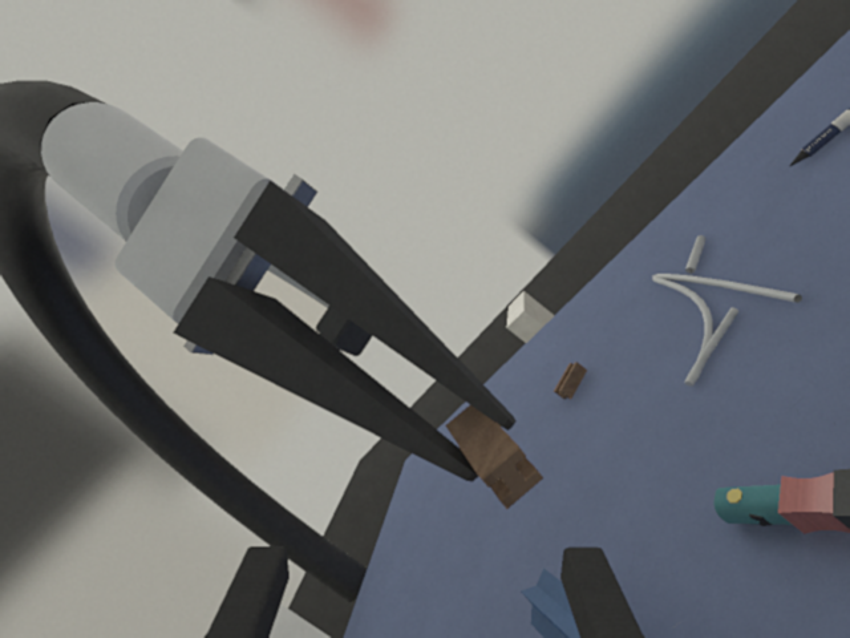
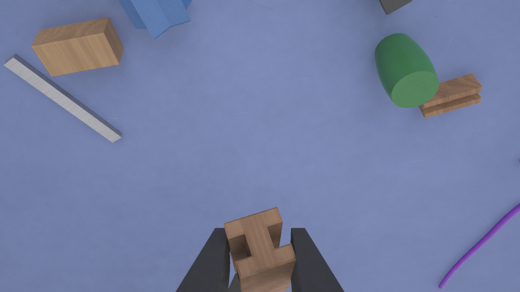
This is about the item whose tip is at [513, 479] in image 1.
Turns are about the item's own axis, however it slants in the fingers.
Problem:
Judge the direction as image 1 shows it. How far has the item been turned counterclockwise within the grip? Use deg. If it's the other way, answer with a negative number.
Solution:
-18
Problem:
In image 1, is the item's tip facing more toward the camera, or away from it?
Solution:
toward
